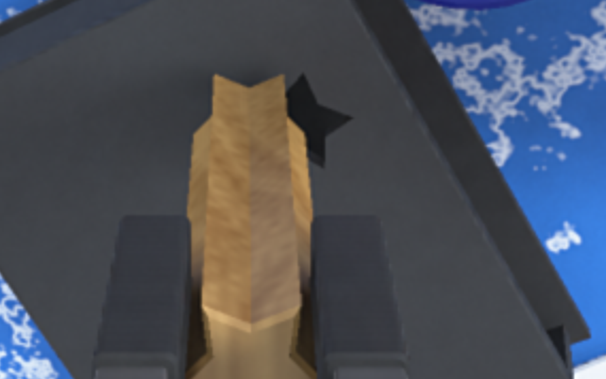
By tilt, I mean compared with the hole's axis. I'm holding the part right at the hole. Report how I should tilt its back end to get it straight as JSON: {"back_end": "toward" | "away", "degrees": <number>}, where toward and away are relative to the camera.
{"back_end": "away", "degrees": 8}
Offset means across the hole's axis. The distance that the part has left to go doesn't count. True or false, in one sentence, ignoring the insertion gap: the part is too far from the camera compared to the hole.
False, it is not too far from the camera.
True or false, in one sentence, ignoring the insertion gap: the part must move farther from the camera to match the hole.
True, it must move farther from the camera.
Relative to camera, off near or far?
Near
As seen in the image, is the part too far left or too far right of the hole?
Too far left
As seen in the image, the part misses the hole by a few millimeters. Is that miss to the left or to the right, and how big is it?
To the left, 7.7 mm
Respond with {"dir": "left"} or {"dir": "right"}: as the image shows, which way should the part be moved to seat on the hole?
{"dir": "right"}
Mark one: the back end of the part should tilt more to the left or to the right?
left
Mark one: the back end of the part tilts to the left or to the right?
right
